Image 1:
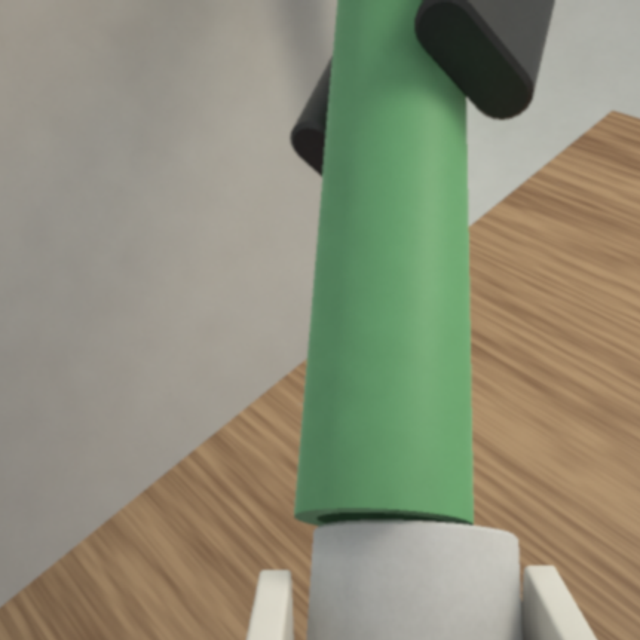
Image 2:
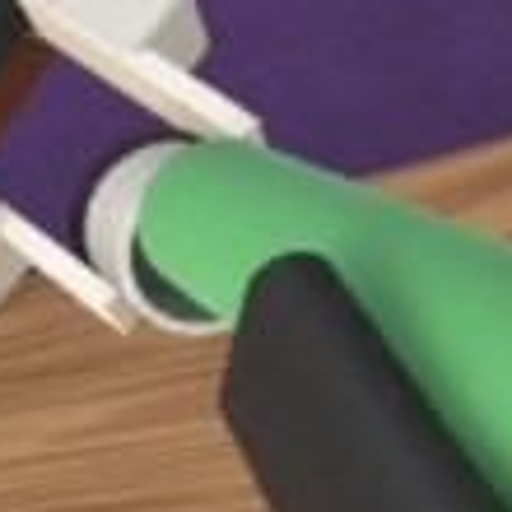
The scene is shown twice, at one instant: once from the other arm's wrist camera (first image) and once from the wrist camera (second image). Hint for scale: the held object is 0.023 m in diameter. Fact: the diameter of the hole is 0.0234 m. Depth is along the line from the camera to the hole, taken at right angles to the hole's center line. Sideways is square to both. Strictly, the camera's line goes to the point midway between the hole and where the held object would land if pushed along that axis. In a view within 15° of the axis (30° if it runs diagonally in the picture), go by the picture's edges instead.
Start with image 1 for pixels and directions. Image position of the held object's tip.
[382, 522]
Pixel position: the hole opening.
[414, 533]
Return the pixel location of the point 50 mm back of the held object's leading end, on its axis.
[393, 198]
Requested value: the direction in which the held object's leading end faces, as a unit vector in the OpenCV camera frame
[-0.06, 0.93, -0.36]
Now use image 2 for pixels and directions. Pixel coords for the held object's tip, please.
[214, 214]
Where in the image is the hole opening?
[208, 249]
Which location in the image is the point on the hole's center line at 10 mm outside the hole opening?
[231, 263]
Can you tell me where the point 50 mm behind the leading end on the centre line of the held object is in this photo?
[363, 297]
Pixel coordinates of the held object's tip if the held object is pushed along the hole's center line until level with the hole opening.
[212, 213]
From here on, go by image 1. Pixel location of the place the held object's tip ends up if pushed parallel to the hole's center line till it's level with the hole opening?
[382, 529]
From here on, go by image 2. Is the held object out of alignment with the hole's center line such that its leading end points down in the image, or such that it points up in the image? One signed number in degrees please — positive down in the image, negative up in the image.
-0.3
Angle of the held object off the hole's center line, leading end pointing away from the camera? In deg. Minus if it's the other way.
-0.5
